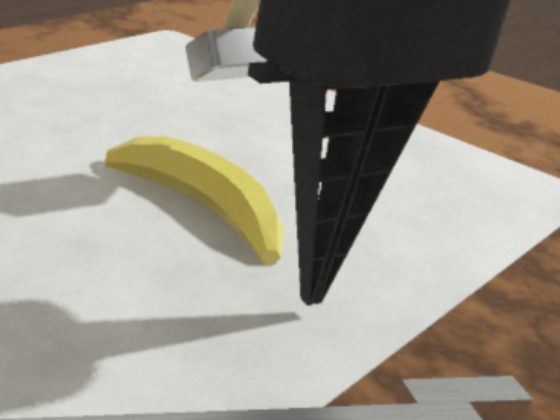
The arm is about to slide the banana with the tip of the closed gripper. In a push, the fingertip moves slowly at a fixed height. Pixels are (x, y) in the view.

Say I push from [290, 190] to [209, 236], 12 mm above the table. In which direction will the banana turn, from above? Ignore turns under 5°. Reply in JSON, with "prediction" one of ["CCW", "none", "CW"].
{"prediction": "CW"}
